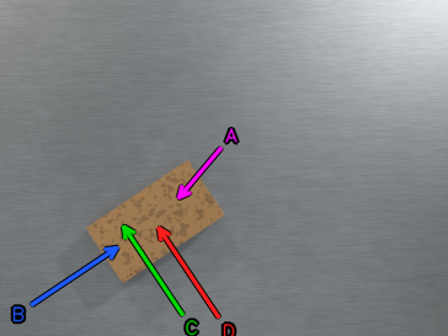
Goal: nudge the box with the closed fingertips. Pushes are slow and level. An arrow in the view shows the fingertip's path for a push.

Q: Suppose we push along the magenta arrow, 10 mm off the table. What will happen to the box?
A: It slides along with almost no turn.
